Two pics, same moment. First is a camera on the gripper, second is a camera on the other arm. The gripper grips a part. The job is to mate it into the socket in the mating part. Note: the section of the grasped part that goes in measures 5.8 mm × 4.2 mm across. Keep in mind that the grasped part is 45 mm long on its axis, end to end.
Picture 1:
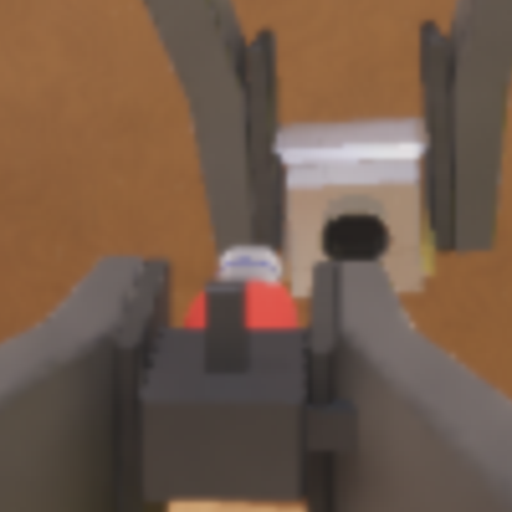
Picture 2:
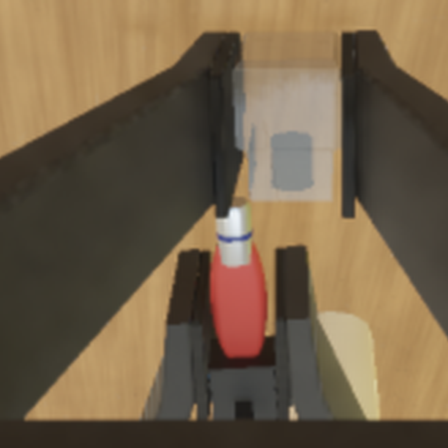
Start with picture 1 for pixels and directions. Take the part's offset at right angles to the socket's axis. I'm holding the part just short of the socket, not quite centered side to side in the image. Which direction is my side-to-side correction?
Rightward.
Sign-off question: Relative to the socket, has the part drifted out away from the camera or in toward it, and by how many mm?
Out away from the camera, 2.4 mm
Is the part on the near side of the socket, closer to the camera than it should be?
No
